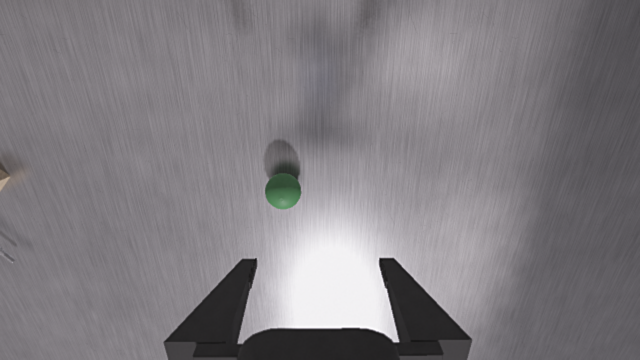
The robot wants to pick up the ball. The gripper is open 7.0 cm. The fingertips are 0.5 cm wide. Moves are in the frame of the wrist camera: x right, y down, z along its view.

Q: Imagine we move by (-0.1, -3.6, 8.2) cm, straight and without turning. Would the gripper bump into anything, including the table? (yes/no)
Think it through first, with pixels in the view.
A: Path of the gripper's tip: (318, 261) to (317, 192)
Height above the table: 10.3 cm to 1.3 cm
After 7.5 cm, a finger hits the ball at (273, 198).
Answer: yes
